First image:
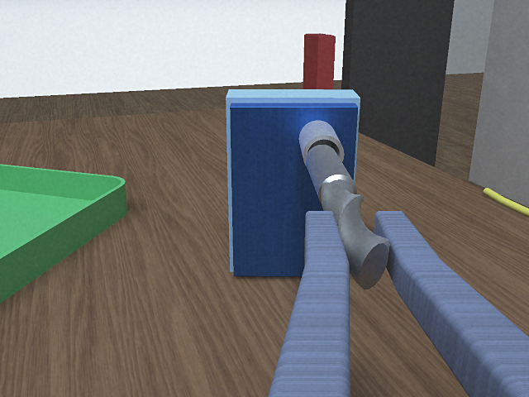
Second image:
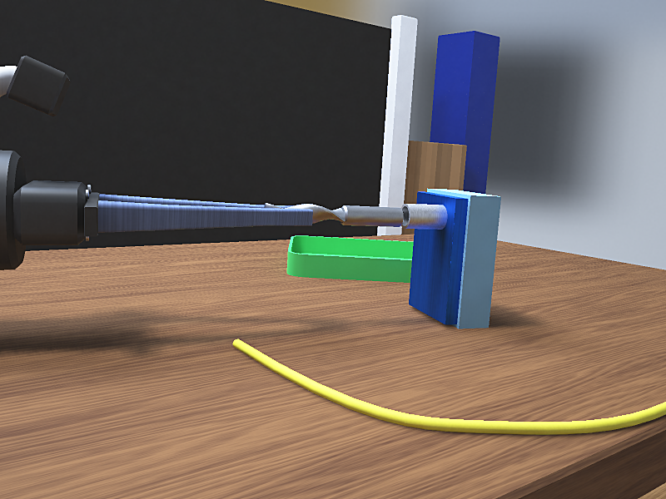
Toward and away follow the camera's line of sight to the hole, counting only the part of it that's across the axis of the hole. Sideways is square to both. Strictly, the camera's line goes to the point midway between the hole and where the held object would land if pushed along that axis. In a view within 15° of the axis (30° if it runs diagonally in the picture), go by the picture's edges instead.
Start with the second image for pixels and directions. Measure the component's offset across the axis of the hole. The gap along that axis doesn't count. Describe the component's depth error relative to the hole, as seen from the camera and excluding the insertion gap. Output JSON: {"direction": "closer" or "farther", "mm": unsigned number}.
{"direction": "farther", "mm": 1.2}
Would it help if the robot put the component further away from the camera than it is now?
No
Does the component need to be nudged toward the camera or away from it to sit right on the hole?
Toward it
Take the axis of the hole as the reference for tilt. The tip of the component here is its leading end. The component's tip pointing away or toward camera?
away
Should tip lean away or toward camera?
toward
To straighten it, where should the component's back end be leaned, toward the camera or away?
It should be leaned away from the camera.
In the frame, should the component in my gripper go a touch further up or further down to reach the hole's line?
up
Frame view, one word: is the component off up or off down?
down
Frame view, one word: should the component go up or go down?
up
